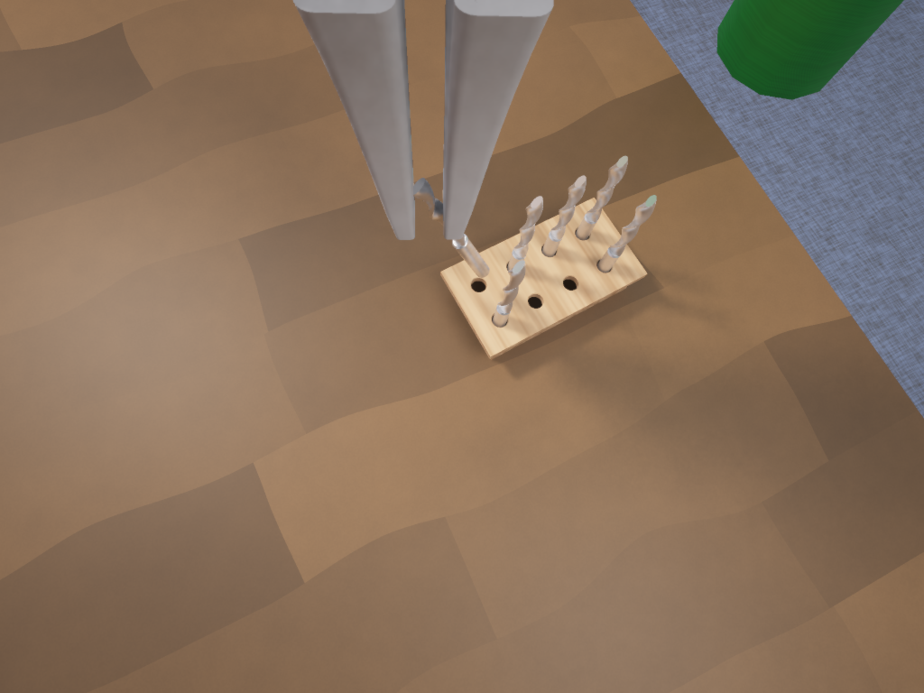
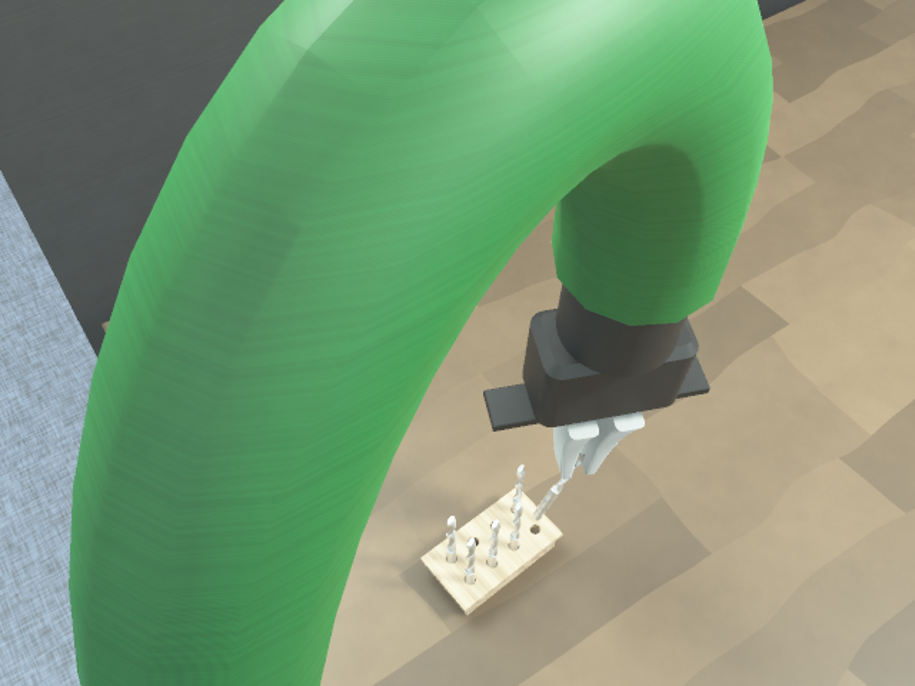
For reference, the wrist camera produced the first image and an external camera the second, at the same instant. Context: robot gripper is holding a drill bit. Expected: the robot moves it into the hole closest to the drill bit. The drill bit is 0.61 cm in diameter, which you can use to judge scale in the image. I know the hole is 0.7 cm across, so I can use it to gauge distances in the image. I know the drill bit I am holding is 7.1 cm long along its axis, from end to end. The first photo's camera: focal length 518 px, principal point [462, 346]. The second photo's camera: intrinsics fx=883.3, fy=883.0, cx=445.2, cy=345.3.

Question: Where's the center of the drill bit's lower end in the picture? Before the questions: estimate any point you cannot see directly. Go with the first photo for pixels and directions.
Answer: [482, 271]
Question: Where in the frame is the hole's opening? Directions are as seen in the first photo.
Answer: [478, 284]
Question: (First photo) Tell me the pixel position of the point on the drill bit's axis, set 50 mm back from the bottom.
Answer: [442, 218]
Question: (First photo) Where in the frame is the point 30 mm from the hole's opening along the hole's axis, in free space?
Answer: [485, 253]
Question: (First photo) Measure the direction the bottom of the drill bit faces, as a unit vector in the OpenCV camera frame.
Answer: [0.30, 0.22, 0.93]
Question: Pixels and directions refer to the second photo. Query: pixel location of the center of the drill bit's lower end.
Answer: [535, 517]
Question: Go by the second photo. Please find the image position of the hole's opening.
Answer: [535, 529]
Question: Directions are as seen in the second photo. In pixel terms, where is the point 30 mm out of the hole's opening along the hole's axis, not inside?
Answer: [538, 507]
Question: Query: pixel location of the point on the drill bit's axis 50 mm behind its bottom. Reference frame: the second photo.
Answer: [568, 472]
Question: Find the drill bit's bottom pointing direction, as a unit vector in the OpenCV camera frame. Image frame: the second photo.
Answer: [-0.33, 0.68, 0.66]
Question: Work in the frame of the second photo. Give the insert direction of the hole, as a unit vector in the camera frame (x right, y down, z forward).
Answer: [0.01, 0.62, 0.78]
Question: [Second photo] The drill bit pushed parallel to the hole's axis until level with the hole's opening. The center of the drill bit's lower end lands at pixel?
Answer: [534, 528]
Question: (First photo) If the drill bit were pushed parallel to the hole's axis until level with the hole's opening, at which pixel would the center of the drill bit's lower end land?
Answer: [479, 286]
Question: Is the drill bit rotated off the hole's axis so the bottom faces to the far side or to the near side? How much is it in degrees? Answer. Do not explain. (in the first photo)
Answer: Far side, 8 degrees
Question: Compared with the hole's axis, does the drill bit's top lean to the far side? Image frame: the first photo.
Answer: No
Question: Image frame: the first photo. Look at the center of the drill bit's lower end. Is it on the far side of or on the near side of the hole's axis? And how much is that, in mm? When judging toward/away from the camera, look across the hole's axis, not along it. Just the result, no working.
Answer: Near side, 1 mm
